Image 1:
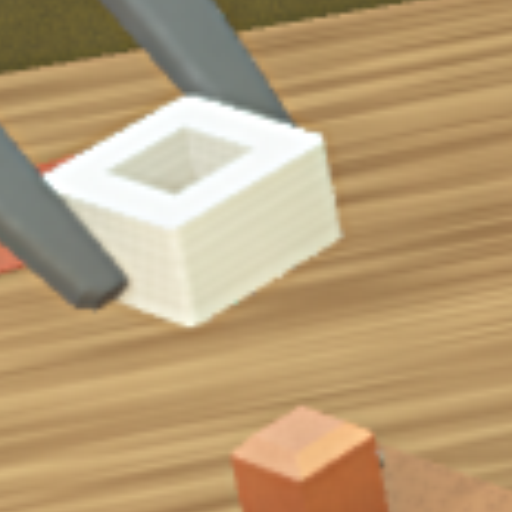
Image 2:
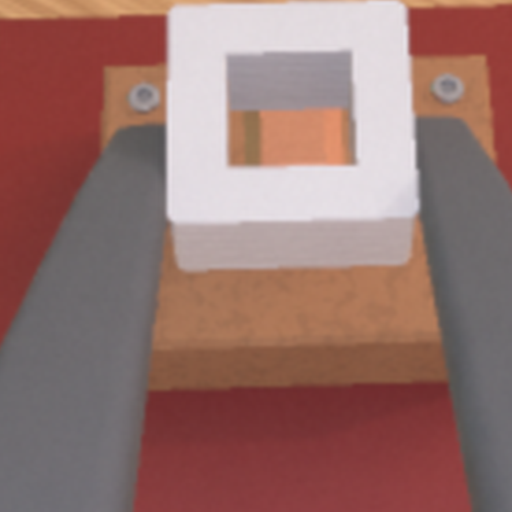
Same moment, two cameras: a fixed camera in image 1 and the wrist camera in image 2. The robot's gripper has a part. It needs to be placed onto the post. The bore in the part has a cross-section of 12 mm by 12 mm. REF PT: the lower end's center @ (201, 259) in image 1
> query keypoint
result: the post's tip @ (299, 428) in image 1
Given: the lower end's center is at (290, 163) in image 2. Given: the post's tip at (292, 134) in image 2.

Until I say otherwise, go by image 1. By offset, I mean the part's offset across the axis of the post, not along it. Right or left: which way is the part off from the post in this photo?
It's off to the left.

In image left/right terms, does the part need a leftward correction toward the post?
No

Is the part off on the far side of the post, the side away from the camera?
Yes

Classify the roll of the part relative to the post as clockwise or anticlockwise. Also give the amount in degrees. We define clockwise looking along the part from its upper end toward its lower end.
0 degrees
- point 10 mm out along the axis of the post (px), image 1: (284, 350)
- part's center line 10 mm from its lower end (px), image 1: (184, 179)
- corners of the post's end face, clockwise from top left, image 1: (252, 435), (301, 405), (346, 422), (297, 452)
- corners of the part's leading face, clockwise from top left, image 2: (177, 66), (397, 60), (410, 265), (176, 271)
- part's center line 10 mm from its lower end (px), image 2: (290, 119)
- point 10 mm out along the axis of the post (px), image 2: (291, 94)
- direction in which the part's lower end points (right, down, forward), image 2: [0.00, 0.40, 0.92]
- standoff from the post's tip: 18.1 mm
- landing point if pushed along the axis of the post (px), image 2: (292, 230)
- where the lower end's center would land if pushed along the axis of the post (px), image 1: (229, 400)
